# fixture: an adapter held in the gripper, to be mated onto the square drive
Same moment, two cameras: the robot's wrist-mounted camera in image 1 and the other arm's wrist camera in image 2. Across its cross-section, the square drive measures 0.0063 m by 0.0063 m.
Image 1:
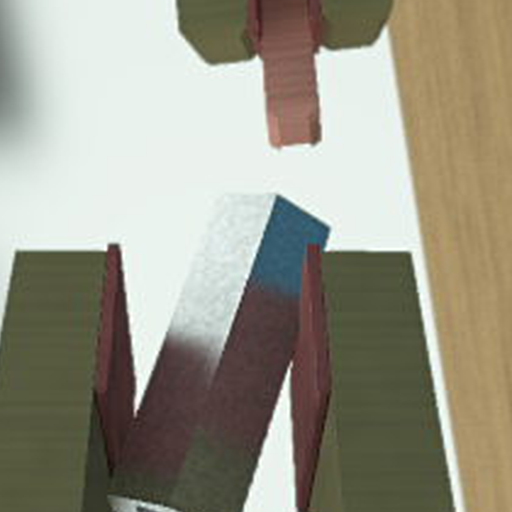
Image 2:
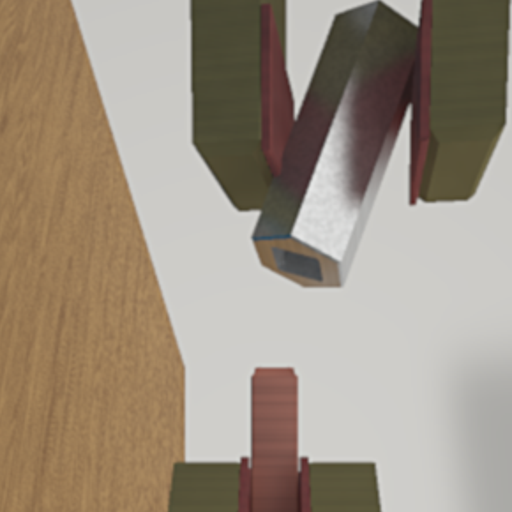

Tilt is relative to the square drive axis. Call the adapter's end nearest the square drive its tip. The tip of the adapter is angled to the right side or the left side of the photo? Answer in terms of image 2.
It is angled to the left side.

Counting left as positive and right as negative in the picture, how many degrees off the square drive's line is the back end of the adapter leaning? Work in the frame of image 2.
-20°

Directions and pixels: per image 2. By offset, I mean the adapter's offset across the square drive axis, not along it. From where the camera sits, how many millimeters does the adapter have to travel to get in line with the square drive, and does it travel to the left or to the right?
3 mm, to the left

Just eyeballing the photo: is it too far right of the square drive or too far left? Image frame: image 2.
It's too far right.

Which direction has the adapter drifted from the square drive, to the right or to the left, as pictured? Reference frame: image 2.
It has drifted to the right.

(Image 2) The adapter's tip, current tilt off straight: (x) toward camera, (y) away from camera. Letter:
x
